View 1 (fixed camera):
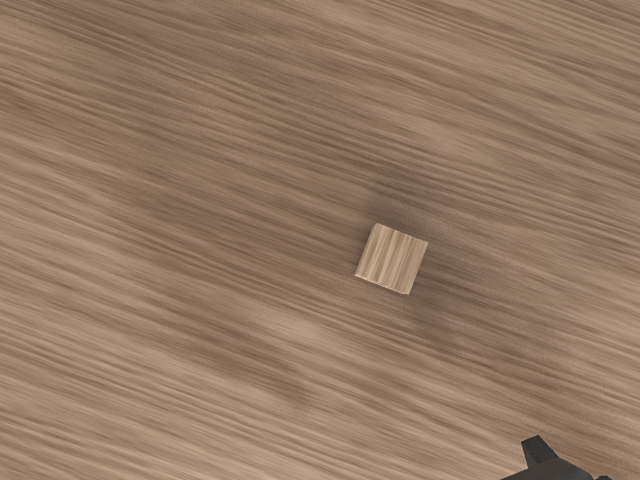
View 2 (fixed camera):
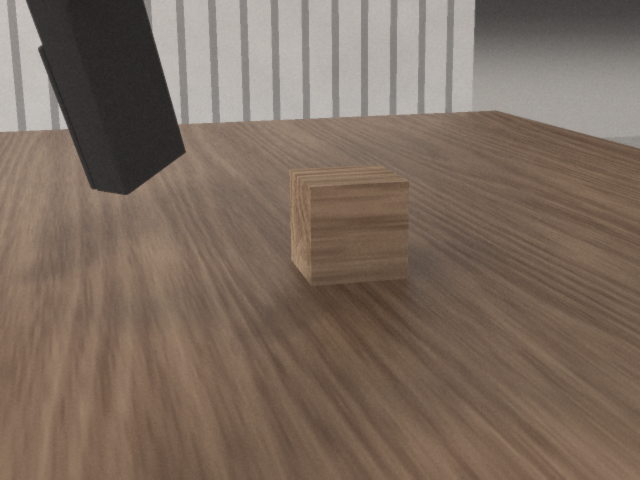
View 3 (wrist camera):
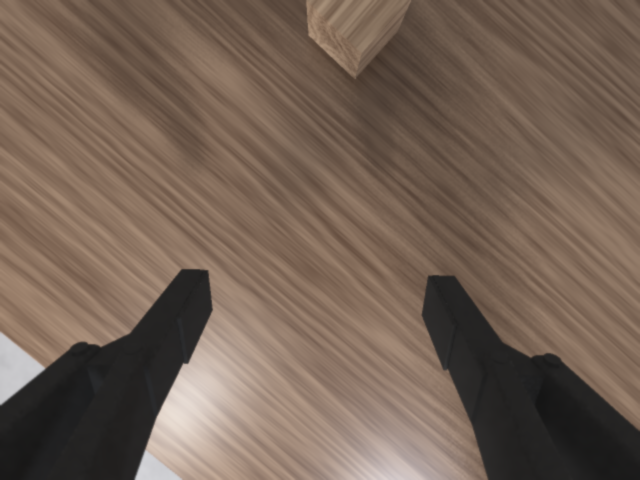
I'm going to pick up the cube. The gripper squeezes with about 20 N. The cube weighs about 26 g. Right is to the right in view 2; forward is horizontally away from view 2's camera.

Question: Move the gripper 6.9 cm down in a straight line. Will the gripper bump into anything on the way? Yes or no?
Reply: Yes
